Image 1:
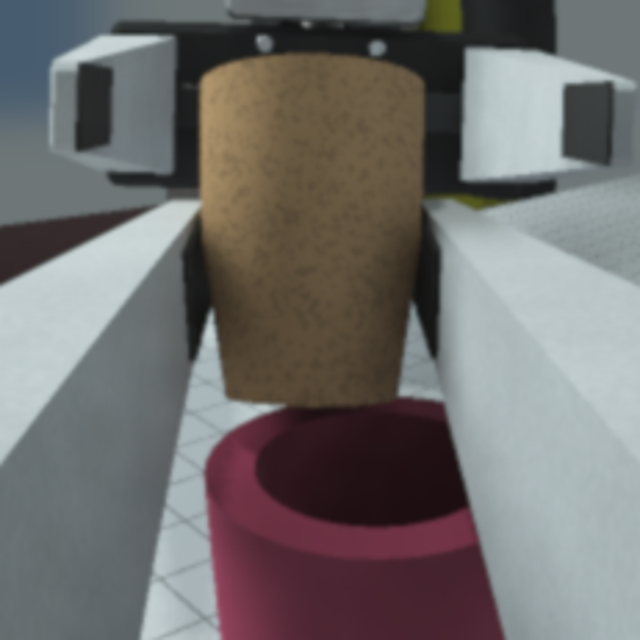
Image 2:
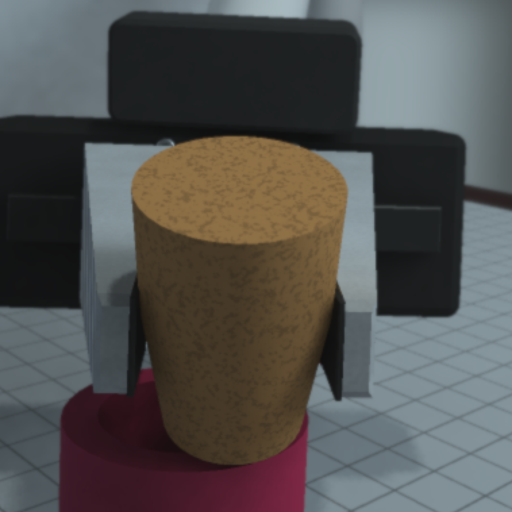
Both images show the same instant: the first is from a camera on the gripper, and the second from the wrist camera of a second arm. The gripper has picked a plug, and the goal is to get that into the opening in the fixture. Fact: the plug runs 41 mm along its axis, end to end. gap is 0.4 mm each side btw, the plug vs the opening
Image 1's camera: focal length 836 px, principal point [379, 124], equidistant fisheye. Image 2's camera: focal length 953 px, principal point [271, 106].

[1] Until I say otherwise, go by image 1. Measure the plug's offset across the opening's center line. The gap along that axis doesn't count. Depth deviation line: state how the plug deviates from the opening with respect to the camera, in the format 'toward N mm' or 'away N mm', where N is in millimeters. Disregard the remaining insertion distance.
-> away 9.6 mm

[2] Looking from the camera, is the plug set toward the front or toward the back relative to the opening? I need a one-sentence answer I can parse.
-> It is set toward the back.

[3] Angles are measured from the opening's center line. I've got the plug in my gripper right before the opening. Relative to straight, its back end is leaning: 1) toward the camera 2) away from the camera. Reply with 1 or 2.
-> 2

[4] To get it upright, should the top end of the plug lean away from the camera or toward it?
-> toward

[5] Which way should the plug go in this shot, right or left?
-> It should go right.

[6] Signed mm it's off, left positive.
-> 8.0 mm
